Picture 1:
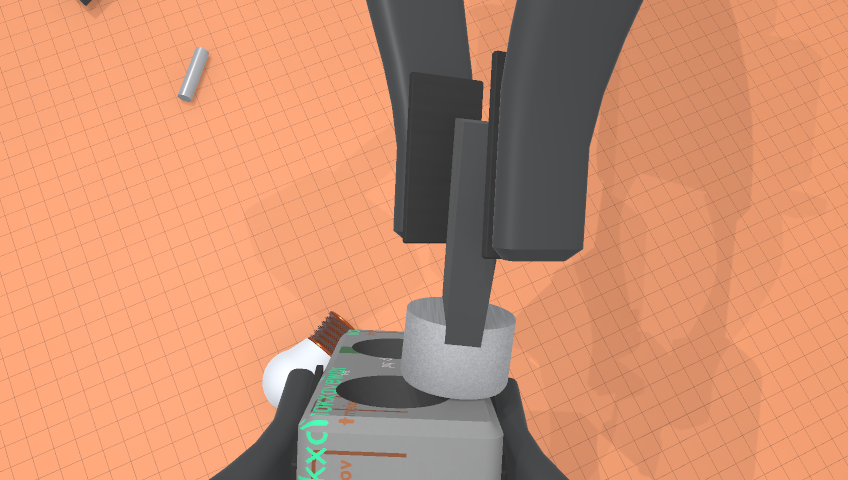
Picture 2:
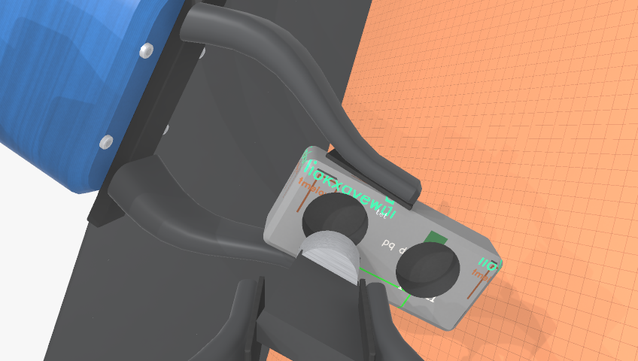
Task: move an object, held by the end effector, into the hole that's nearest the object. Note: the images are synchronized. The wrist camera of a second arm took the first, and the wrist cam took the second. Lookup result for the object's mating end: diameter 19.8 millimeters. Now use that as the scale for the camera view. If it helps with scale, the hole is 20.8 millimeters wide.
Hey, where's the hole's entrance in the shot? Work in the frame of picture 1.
(394, 390)
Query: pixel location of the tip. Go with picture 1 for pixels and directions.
(453, 378)
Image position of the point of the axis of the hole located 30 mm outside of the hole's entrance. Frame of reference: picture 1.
(401, 223)
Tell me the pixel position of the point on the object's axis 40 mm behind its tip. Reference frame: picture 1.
(479, 162)
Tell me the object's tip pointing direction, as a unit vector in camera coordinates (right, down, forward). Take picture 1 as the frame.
[-0.11, 0.98, 0.18]
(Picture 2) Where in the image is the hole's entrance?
(335, 223)
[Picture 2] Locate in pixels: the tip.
(329, 257)
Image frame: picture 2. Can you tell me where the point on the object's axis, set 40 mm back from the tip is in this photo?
(310, 333)
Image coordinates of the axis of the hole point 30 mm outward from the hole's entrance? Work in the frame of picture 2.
(337, 272)
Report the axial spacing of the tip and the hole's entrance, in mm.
1.6 mm
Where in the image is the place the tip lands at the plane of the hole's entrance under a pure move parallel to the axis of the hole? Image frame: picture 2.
(328, 255)
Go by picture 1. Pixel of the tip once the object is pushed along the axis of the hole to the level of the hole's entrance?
(452, 387)
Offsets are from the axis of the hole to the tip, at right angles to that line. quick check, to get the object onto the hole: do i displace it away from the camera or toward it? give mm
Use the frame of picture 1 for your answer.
toward the camera, 4.2 mm
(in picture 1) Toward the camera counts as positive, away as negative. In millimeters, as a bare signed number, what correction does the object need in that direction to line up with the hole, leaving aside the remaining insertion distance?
4.2
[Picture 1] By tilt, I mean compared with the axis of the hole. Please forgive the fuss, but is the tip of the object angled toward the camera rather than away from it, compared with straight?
No
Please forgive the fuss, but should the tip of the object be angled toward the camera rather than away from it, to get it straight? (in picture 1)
Yes
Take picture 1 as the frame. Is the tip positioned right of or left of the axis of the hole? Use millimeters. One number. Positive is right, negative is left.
10.6
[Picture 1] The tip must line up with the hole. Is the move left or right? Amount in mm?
Left, 10.6 mm
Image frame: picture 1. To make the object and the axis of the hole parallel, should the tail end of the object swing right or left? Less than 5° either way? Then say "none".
none
